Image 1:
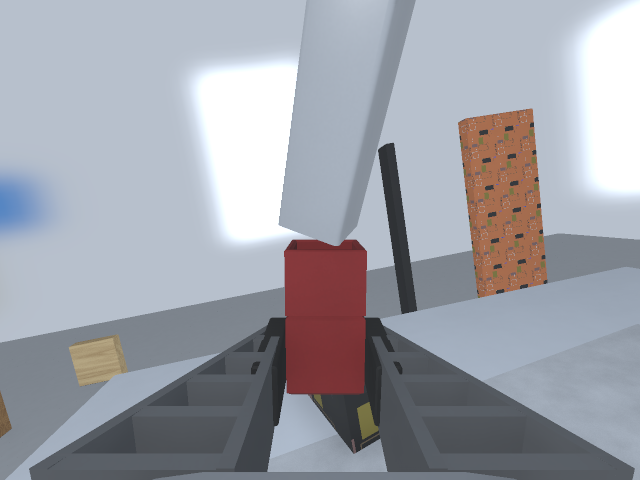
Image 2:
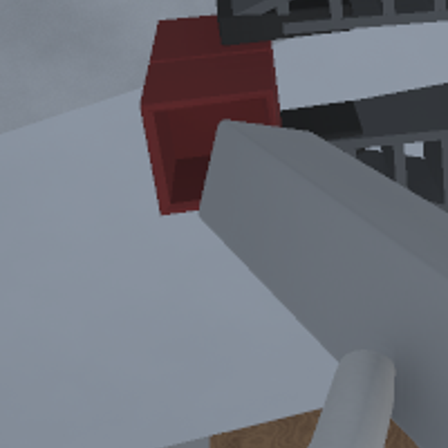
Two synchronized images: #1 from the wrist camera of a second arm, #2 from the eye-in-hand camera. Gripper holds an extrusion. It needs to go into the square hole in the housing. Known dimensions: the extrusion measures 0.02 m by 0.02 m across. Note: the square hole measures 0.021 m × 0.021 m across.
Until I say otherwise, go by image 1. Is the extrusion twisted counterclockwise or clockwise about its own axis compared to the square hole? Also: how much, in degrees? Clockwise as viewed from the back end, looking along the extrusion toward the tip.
Clockwise, 22.1 deg
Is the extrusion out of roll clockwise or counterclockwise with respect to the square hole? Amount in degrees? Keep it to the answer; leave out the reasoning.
Clockwise, 22.1 deg
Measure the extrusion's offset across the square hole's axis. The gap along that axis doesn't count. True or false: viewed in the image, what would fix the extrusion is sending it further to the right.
True
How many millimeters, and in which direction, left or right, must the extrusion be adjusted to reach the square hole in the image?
1.8 mm, right
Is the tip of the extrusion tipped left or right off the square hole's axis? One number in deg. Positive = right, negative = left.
-10.3
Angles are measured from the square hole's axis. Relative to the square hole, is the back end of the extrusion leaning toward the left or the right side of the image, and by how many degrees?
Toward the right side, 10.3 degrees
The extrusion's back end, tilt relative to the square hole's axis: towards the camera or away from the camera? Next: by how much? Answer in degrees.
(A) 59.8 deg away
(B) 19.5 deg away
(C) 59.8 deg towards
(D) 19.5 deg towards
D
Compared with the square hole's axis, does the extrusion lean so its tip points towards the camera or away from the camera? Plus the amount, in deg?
Away, 19.5 deg
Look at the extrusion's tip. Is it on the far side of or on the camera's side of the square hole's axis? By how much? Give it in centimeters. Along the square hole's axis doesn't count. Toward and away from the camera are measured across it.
Camera's side, 0.80 cm
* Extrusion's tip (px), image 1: (319, 224)
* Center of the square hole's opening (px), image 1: (324, 243)
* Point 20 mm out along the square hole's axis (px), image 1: (325, 185)
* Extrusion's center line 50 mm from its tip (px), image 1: (356, 39)
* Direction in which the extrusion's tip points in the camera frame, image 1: [-0.18, 0.87, 0.45]
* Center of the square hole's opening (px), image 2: (215, 154)
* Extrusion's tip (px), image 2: (257, 174)
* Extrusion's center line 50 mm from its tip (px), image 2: (362, 256)
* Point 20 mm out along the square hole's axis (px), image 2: (212, 205)
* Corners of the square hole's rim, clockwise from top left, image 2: (152, 114), (262, 101), (274, 191), (169, 206)
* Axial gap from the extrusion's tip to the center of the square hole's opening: 0.73 cm
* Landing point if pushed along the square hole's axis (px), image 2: (257, 156)
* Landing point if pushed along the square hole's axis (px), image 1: (319, 247)
